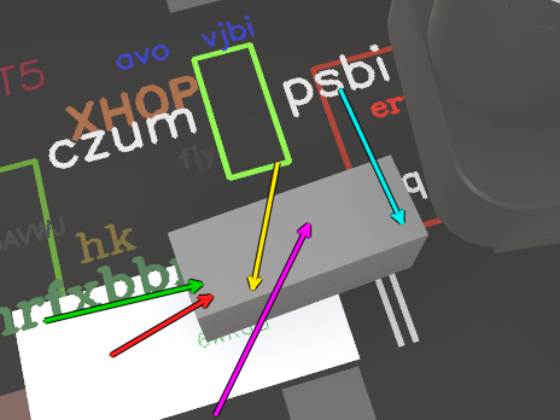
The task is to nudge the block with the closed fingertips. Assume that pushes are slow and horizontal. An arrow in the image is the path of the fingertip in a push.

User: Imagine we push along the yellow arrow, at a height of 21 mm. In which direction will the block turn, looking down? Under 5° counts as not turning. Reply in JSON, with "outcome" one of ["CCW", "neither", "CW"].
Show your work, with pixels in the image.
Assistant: The push goes from (277, 163) to (252, 288).
In the image, it goes mostly down.
The center of mass is at (296, 251).
The push's line passes left of the center of mass.
Pushing down, left of the center of mass, turns it counterclockwise.
Answer: {"outcome": "CCW"}
